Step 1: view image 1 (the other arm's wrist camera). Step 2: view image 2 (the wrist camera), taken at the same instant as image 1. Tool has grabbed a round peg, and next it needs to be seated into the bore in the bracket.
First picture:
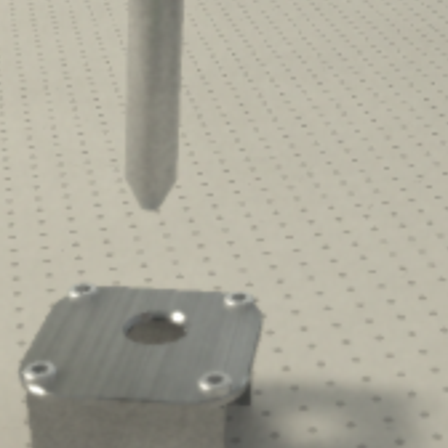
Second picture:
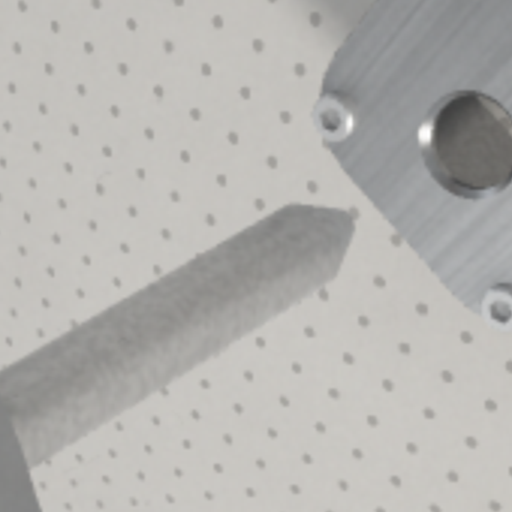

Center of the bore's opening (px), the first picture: (156, 327)
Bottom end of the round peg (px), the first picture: (150, 207)
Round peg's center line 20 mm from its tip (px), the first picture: (153, 102)
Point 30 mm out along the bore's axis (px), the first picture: (148, 188)
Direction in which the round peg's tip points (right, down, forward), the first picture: [-0.08, 0.93, 0.36]
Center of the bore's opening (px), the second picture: (469, 145)
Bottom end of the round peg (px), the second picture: (342, 223)
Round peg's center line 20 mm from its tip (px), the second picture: (209, 303)
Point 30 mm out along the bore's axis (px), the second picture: (322, 237)
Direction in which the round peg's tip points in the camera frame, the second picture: [0.78, -0.50, 0.39]
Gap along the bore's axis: 26.2 mm
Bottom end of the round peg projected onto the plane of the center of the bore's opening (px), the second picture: (469, 144)
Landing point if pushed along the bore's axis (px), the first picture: (157, 327)
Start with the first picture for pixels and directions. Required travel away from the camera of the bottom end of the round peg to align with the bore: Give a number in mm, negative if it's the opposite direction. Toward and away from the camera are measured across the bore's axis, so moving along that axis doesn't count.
+0.1
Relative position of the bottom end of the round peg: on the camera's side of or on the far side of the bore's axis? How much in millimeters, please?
0.1 mm to the camera's side
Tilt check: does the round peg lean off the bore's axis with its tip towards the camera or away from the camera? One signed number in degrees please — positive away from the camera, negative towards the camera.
-8
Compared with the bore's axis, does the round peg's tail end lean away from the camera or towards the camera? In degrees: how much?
8° away
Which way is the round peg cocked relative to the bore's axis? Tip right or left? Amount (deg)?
5° left
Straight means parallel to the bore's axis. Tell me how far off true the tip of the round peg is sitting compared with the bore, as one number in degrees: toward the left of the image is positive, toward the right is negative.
5°
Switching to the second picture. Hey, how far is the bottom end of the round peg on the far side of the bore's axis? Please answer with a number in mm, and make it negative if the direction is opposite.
-0.1
